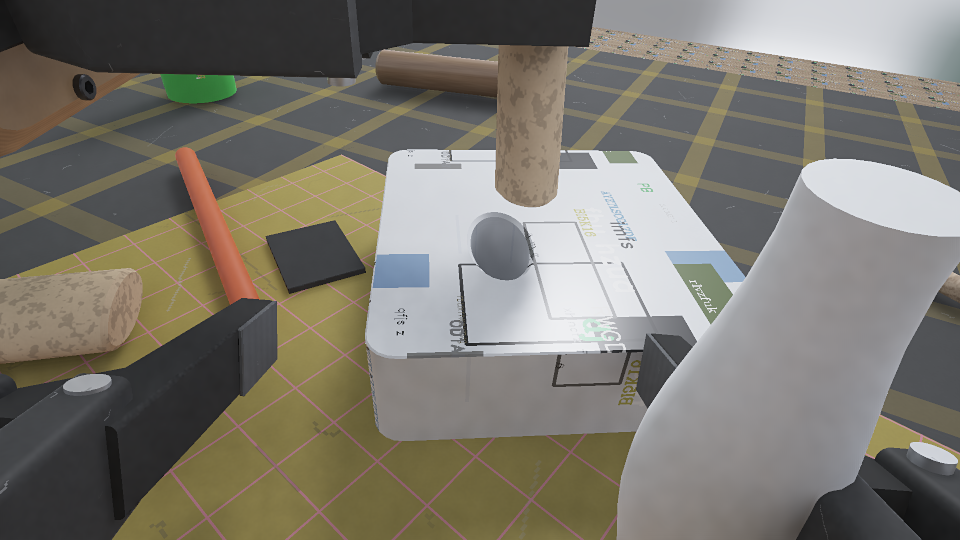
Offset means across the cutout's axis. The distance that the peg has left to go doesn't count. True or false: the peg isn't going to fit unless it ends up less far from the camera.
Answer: True
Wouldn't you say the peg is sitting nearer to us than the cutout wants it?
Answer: No
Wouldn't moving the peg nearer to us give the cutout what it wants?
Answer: Yes
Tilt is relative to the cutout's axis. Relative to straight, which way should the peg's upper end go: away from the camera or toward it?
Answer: Its upper end should go toward the camera.
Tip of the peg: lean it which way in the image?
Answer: Left
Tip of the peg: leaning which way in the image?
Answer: Right
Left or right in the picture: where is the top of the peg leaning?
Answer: Left
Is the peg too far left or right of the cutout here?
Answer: right
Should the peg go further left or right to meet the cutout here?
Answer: left
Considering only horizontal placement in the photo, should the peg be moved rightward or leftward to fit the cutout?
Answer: It should be moved leftward.
